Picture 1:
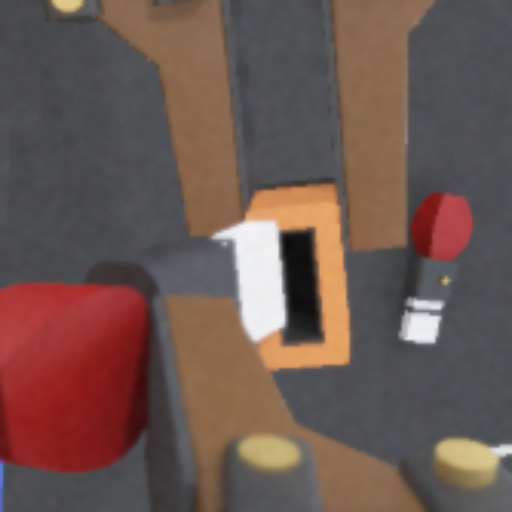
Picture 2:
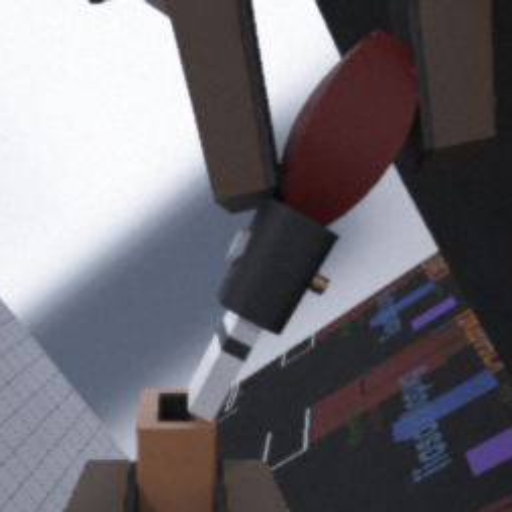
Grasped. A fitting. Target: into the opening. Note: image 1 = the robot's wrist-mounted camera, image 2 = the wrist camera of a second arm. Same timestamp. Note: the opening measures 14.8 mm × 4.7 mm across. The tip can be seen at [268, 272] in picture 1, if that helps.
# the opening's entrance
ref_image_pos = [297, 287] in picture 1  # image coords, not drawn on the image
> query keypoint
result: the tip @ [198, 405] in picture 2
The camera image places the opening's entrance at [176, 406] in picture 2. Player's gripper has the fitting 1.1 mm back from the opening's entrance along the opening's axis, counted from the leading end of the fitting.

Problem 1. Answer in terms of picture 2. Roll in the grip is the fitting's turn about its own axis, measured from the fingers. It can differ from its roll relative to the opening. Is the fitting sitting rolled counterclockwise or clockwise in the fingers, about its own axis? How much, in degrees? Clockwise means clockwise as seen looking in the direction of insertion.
Counterclockwise, 12 degrees

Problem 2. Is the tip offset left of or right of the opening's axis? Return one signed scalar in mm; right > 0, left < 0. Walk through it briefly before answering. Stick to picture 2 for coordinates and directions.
Tip at [198, 405], opening at [176, 406]
Gap along the axis ≈ 1.1 mm
Pushed straight in, it lands at [198, 411]
Its miss has a component of 22.6 px right
Scale that way ≈ 6.31 px/mm
Offset = 22.6 / 6.31 = 3.6 mm
Answer: 3.6

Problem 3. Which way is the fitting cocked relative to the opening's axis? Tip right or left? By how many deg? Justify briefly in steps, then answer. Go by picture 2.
Tip at [198, 405]
50 mm back along its center line: [369, 86]
If it were straight, that would be at [203, 40]
The difference has a component of 169.3 px right
At about 7.52 px/mm, that's 169.3 / 7.52 = 22.5 mm
Its back end leans asin(22.5 / 50) = 27° that way, so its tip points left
Answer: Left, 27 degrees

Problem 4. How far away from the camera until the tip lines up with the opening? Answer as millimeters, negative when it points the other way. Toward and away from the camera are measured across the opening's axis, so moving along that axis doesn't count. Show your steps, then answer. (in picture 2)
Picture 2: tip at [198, 405], opening at [176, 406]
Picture 1: tip at [268, 272], opening at [297, 287]
Let g be the gap along the axis, d the offset away from picture 2's camera, and s the offset to the right in picture 2
s ≈ 3.6 mm
In picture 2 it looks 0.3 mm out along the axis: 0.96 g + 0.29 d = 0.3
In picture 1 it looks -1.5 mm out along the axis: 0.23 g + 0.95 d + 0.21 s = -1.5
Solving: g = 1.1 mm, d = -2.6 mm
Answer: 2.6
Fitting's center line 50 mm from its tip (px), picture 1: [17, 394]
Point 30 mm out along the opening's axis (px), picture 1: [288, 351]
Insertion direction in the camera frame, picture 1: [0.19, -0.27, 0.94]
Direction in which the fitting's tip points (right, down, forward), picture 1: [0.61, -0.29, 0.74]
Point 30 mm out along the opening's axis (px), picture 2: [176, 208]
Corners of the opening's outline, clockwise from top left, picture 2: [162, 394], [190, 394], [191, 420], [160, 420]
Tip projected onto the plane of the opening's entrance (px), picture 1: [269, 270]

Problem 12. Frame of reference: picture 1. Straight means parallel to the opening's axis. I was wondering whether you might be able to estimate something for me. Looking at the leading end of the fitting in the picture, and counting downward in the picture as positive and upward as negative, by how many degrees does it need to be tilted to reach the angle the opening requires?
+4°

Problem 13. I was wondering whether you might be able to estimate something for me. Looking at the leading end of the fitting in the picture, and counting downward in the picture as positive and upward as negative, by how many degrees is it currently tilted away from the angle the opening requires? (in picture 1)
-4°

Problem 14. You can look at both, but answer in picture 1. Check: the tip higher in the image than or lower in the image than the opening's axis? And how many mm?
Higher, 2.2 mm

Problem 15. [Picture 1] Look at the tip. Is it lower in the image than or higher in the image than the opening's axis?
Higher
